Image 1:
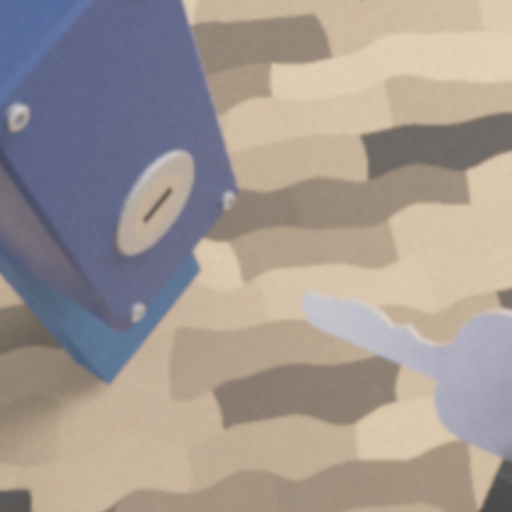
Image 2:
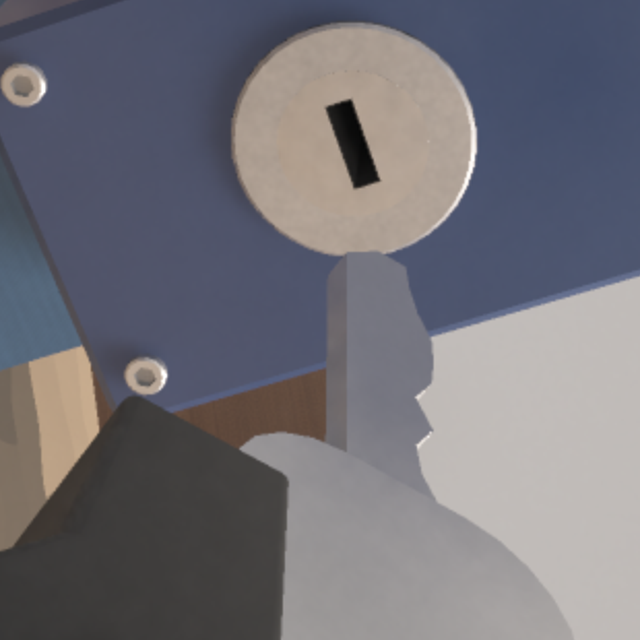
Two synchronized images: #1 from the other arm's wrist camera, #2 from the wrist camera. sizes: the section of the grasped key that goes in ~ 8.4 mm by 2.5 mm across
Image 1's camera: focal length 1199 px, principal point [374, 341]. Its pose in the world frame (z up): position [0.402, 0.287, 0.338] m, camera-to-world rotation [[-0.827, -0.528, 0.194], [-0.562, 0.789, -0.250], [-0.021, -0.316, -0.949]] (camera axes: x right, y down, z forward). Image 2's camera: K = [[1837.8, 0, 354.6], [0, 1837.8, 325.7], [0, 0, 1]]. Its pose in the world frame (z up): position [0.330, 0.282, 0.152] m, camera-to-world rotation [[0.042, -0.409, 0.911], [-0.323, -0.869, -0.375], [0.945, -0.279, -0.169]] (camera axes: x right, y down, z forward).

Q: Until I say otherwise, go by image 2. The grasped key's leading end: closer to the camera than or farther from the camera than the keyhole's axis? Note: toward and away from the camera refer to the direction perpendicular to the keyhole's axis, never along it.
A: Closer
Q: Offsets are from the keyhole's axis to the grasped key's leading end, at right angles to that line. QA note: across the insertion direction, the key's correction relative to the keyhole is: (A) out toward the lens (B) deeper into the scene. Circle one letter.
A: B
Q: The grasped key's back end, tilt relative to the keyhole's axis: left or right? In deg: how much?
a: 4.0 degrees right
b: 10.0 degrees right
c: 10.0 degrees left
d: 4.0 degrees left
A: a
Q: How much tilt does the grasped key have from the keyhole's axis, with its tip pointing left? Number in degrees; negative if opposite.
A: 4.0
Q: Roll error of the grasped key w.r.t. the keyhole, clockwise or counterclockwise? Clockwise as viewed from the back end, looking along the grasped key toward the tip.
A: Counterclockwise
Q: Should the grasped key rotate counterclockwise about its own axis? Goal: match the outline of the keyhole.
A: No
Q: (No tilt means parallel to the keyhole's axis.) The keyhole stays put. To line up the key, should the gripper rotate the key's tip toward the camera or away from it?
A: Rotate the tip 8.8° away from the camera.
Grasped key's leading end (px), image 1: [305, 296]
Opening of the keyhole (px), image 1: [157, 205]
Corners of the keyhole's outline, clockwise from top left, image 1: [169, 185], [172, 191], [145, 224], [142, 219]
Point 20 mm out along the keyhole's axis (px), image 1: [239, 259]
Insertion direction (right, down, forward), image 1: [-0.82, -0.54, 0.20]
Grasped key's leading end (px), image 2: [382, 270]
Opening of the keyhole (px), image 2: [352, 144]
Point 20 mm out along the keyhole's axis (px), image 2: [341, 216]
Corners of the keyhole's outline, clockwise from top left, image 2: [324, 106], [351, 98], [380, 181], [354, 189]
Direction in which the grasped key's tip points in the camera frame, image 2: [-0.01, -0.54, 0.84]
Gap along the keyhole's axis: 36 mm
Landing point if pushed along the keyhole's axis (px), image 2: [395, 129]
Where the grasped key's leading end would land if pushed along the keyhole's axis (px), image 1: [152, 196]
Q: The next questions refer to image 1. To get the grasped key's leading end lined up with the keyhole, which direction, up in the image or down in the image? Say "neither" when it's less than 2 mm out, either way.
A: neither
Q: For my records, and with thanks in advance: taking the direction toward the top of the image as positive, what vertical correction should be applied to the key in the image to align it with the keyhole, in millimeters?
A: -1 mm
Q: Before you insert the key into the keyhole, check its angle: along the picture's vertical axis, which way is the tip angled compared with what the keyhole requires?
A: Down
